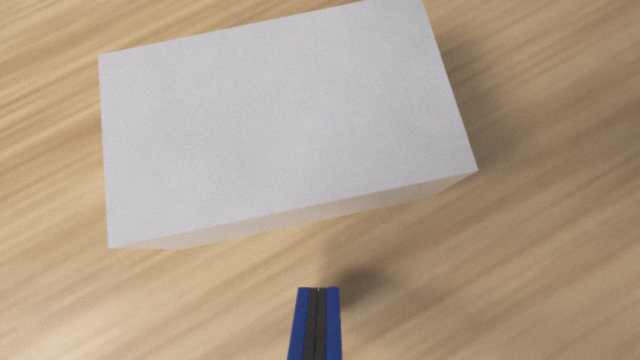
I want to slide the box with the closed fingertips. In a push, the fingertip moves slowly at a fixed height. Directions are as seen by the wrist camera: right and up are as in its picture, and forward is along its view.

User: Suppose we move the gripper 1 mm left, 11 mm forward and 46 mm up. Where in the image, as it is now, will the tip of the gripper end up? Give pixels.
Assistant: (315, 160)

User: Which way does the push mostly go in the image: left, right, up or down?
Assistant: up

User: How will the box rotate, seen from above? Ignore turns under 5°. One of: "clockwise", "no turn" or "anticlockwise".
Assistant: anticlockwise
